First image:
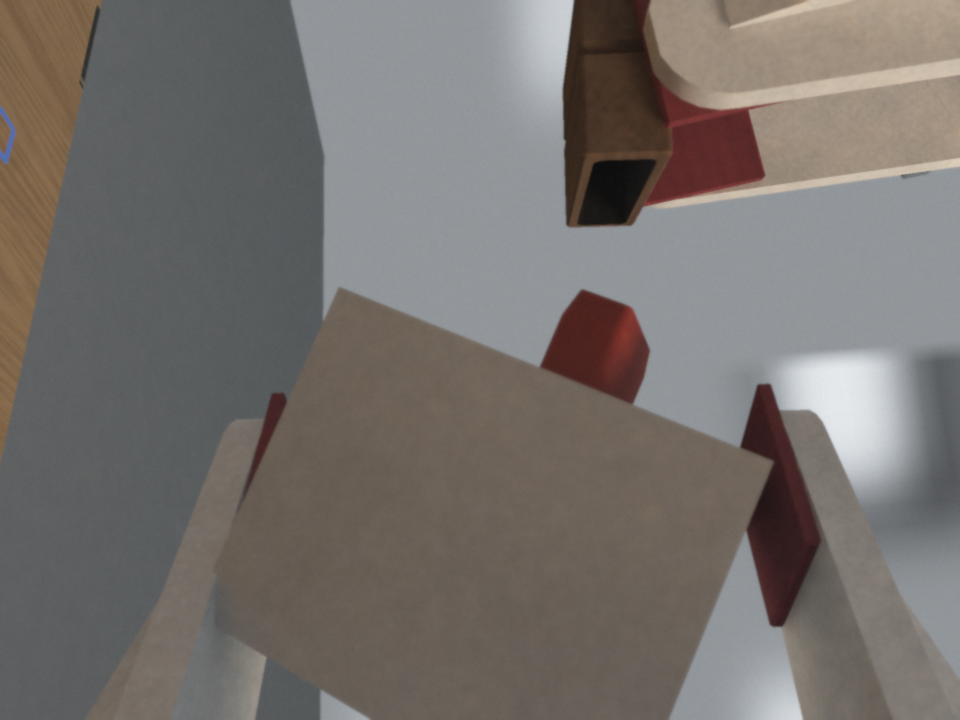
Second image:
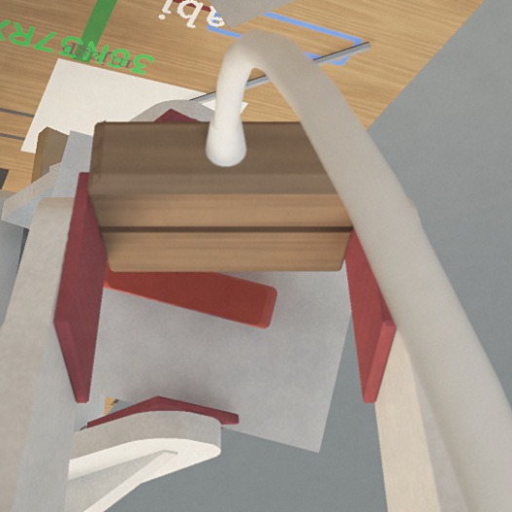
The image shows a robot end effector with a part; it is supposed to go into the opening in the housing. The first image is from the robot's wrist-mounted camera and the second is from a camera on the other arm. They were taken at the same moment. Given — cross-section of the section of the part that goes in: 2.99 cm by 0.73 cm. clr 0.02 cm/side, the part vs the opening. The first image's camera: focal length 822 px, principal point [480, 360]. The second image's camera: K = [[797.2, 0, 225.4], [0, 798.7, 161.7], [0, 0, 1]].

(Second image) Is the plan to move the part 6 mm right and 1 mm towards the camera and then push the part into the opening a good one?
Not yet. Tilt the part's tail end 24° towards the camera, pivoting on its tip. Roll it 14° clockwise, as seen from its tail end. Then make that move, and guide it straight in.

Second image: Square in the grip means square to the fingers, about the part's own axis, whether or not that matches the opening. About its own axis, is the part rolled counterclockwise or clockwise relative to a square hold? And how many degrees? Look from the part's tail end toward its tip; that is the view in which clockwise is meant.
counterclockwise, 14°
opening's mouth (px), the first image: [611, 196]
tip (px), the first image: [619, 323]
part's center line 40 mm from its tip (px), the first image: [494, 618]
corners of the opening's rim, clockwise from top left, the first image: [593, 160], [658, 158], [625, 224], [576, 225]
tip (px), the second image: [187, 287]
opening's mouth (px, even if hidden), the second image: [225, 239]
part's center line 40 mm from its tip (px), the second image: [197, 285]
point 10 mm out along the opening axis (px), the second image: [225, 268]
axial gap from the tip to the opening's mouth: 18 mm
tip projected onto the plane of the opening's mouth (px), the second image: [182, 237]
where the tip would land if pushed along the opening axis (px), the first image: [614, 182]
